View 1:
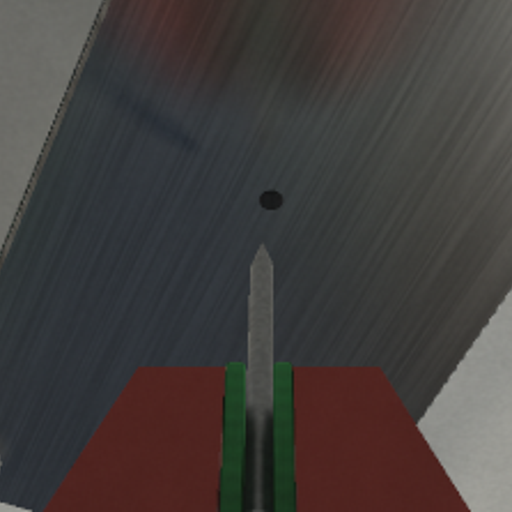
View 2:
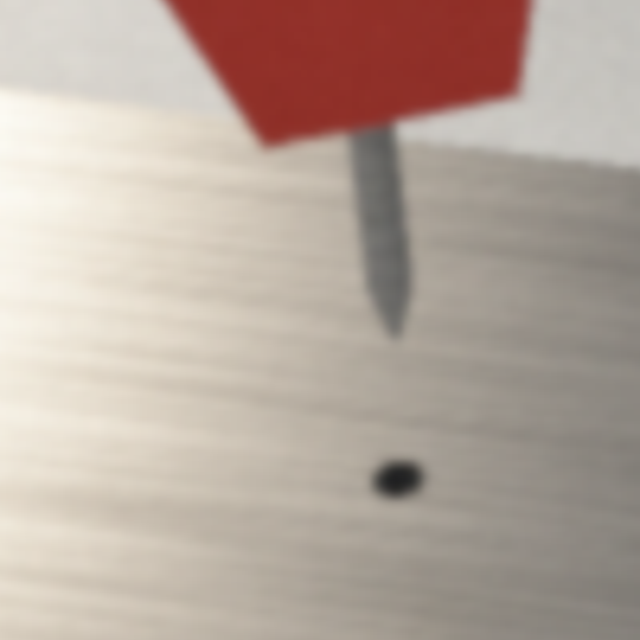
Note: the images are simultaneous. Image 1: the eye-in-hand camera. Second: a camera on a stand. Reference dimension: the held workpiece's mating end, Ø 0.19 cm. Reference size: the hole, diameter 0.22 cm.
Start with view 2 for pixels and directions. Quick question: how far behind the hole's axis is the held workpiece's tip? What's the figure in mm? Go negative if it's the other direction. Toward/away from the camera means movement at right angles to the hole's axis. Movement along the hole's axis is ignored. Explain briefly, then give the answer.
View 2: tip at (396, 340), hole at (398, 479)
View 1: tip at (262, 245), hole at (271, 200)
Let g be the gap along the axis, d the offset away from view 2's camera, and s the offset to the right in view 2
s ≈ 0.5 mm
In view 2 it looks 5.4 mm out along the axis: 0.74 g + 0.67 d = 5.4
In view 1 it looks -0.7 mm across the axis (right is positive): -1.0 d + 0.03 s = -0.7
Solving: g = 6.6 mm, d = 0.7 mm
So: +0.7
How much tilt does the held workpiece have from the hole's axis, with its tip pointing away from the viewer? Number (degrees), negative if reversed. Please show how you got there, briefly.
Tip at (396, 340)
10 mm back along its center line: (373, 145)
If it were straight, that would be at (373, 145)
The difference has a component of 0.0 px away from the viewer
At about 16.65 px/mm, that's 0.0 / 16.65 = 0.0 mm
Its tail end leans asin(0.0 / 10) = 0° that way
So: 0
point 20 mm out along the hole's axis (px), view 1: (270, 378)
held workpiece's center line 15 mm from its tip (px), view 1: (260, 390)
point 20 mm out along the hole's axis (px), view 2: (352, 90)
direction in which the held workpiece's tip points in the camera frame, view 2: [-0.01, 0.82, 0.58]
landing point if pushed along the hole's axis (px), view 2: (410, 464)
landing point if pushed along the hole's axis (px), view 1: (263, 195)
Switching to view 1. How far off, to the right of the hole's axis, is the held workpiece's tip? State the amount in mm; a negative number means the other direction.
-0.7
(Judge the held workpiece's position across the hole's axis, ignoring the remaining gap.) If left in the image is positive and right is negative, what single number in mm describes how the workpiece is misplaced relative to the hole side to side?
+0.7 mm
